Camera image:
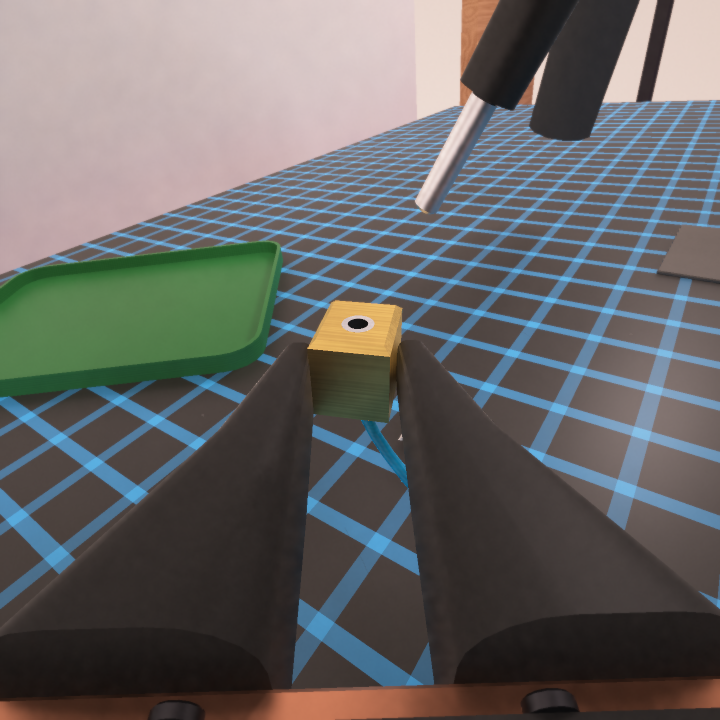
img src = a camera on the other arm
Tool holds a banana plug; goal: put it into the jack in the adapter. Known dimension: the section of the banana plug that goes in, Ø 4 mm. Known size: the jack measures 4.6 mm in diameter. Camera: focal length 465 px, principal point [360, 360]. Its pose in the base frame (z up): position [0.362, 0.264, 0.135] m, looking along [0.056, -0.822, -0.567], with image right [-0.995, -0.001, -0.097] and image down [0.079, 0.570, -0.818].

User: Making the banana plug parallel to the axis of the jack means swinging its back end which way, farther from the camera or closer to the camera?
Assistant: farther
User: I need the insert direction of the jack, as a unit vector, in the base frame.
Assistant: [0.08, -0.01, -1.00]
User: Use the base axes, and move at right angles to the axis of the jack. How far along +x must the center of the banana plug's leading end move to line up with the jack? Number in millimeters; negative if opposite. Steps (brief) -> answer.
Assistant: Move right ≈ -12.1 mm, along [-1.00, 0.05, -0.08]
Move farther from the camera ≈ 13.8 mm, along [-0.05, -1.00, 0.00]
x: -12.1 × -1.0 + 13.8 × -0.05 = 11.4 mm
=> 11.4
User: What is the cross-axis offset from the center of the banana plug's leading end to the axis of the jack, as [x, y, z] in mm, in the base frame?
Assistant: [11.3, -14.4, 1.0]
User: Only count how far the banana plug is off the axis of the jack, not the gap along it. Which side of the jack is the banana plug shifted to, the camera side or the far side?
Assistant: The camera side, 13.8 mm.
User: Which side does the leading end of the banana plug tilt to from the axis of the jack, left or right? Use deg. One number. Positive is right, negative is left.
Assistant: -24
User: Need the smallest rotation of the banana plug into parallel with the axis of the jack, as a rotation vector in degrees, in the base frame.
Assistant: [9, 24, 1]
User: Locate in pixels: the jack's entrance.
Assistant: [357, 323]
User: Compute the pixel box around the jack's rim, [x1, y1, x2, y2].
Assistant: [347, 318, 368, 329]
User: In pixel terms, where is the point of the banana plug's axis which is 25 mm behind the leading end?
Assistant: [518, 37]
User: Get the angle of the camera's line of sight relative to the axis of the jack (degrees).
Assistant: 59 degrees
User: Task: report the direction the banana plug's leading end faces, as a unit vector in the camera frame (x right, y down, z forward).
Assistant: [-0.38, 0.66, 0.65]
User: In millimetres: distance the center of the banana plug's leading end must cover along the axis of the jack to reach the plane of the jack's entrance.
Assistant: 29.7 mm
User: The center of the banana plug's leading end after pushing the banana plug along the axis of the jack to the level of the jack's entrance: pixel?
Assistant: [415, 360]
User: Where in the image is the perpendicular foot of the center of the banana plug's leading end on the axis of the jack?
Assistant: [354, 186]
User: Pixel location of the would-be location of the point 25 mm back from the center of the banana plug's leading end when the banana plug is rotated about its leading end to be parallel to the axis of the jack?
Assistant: [436, 15]
